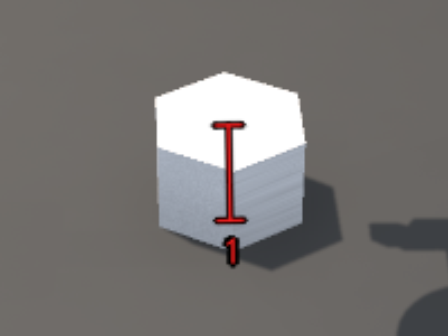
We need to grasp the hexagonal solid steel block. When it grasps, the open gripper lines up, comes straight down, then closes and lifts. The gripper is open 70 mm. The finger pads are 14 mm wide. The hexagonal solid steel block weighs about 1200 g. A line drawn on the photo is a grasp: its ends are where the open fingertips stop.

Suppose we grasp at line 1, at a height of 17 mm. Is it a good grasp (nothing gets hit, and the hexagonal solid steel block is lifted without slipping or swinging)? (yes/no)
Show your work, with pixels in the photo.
Open fingertips: (230, 220) and (228, 125)
Way in: a finger hits the hexagonal solid steel block at (233, 75).
Answer: no
